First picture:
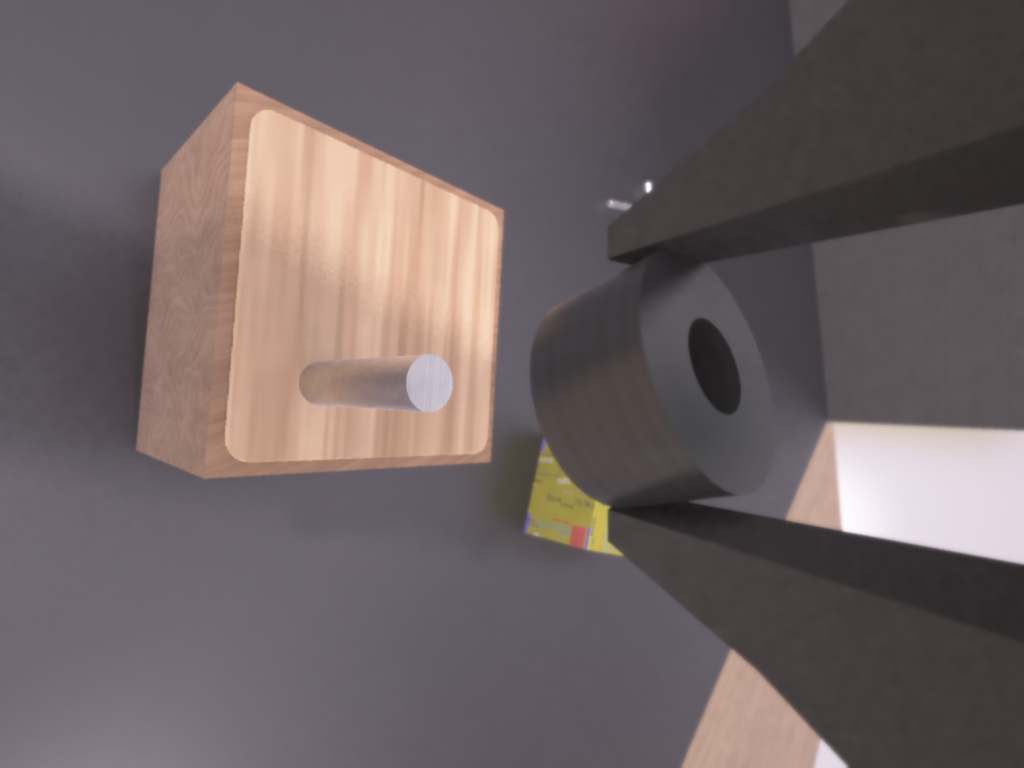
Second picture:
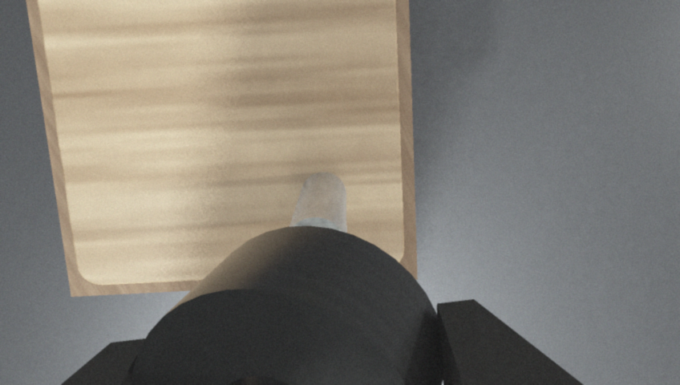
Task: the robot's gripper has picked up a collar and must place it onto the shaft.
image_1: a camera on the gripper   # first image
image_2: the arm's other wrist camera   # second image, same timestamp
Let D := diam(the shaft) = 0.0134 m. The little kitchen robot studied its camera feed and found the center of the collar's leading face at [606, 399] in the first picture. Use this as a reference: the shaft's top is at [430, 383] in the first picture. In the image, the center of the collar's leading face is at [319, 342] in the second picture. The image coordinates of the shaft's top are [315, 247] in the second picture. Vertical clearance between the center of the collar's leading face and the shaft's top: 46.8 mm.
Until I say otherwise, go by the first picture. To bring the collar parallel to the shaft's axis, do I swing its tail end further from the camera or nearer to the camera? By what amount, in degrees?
4° further
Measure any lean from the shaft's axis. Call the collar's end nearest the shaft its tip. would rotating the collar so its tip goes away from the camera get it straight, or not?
no
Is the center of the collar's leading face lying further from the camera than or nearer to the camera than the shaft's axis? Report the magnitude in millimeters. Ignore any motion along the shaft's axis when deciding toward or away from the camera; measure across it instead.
0.2 mm further
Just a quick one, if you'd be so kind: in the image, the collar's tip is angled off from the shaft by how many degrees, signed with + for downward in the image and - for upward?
+15°
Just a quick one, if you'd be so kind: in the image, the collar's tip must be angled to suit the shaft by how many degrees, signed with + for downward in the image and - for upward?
-15°
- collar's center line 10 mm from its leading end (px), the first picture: [658, 383]
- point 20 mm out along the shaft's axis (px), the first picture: [491, 383]
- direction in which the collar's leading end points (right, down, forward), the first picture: [-0.66, 0.27, 0.70]
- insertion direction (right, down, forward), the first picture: [-0.73, 0.00, 0.68]
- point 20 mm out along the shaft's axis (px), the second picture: [310, 280]
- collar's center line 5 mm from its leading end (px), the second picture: [308, 361]
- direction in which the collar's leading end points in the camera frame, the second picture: [0.26, -0.30, 0.92]
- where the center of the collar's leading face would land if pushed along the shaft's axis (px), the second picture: [328, 245]
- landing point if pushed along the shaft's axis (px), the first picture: [430, 395]
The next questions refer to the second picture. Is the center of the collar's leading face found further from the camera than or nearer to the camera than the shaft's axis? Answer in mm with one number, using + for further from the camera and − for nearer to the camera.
-0.8
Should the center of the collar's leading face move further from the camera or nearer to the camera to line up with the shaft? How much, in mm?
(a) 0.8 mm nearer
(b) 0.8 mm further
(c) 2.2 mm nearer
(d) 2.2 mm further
b
